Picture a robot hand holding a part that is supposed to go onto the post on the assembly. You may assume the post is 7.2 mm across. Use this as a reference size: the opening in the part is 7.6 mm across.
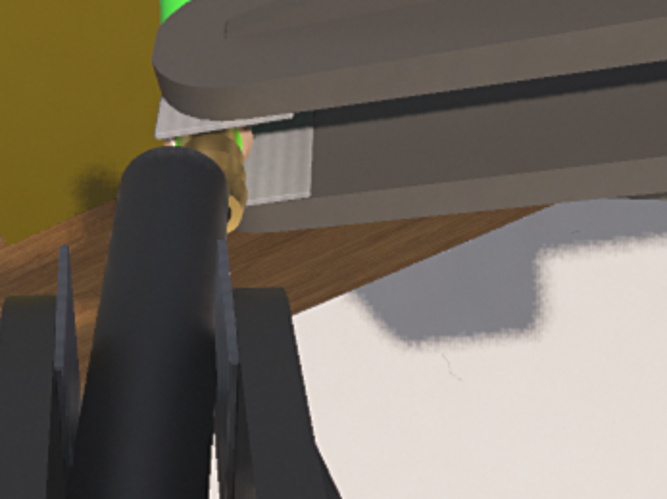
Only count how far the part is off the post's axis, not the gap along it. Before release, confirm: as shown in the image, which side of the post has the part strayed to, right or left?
Left

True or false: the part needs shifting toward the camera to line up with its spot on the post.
False

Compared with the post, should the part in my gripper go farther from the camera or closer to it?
It should go farther from the camera.

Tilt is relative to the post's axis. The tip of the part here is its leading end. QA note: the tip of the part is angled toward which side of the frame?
Right

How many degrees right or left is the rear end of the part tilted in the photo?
5° left.
